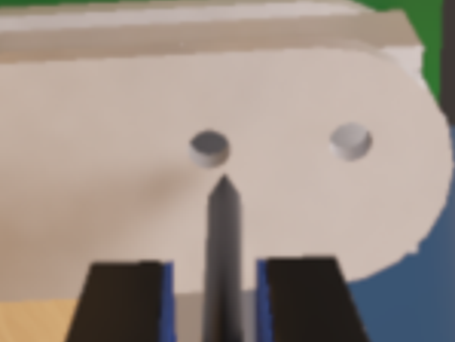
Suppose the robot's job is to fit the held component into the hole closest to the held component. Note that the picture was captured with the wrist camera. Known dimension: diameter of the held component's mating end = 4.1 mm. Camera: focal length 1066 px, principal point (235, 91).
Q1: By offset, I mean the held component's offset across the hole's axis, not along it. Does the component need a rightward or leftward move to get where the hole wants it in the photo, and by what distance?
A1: Leftward, 1.8 mm

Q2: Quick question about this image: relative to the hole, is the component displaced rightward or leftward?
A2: It's displaced rightward.

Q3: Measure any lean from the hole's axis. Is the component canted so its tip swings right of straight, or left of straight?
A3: Right

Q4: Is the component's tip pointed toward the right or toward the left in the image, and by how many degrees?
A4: Toward the right, 2°

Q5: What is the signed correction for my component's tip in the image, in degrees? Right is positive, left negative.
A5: -2°

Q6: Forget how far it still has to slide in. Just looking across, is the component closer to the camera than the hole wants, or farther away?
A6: farther away
